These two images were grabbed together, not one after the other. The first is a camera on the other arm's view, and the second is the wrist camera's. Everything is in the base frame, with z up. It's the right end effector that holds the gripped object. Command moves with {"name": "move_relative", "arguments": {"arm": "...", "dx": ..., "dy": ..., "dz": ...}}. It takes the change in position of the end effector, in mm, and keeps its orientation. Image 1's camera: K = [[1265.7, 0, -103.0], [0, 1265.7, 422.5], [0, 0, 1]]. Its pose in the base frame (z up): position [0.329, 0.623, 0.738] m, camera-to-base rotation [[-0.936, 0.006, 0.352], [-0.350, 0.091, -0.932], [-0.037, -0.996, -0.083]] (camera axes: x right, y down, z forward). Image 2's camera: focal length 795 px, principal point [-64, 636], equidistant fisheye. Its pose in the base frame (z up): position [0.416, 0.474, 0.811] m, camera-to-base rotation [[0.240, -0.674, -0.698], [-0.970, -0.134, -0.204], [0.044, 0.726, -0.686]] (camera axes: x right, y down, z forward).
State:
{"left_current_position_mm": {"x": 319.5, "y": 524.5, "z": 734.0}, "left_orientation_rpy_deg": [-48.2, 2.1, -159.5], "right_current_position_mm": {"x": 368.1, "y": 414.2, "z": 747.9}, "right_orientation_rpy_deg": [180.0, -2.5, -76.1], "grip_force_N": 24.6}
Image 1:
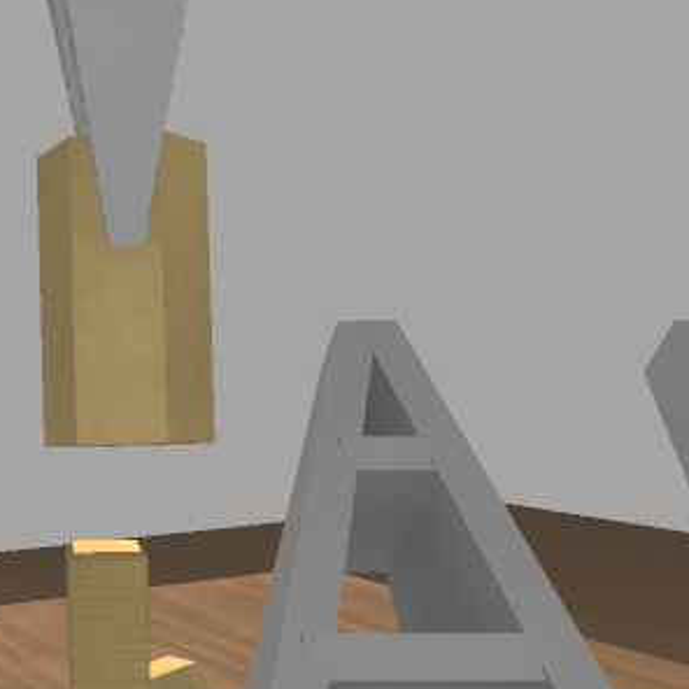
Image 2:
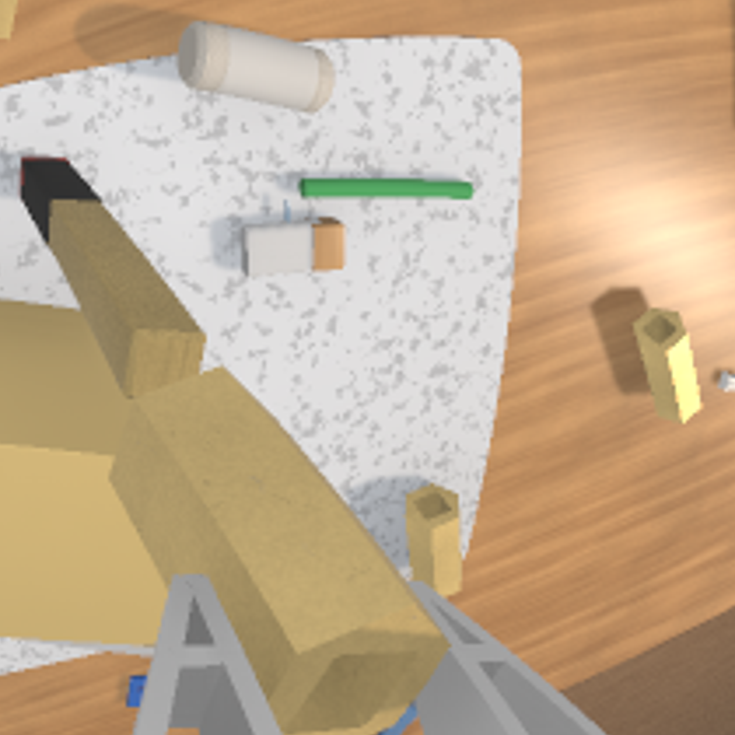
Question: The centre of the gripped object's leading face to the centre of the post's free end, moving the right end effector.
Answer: {"name": "move_relative", "arguments": {"arm": "right", "dx": 3.9, "dy": 0.9, "dz": -16.5}}
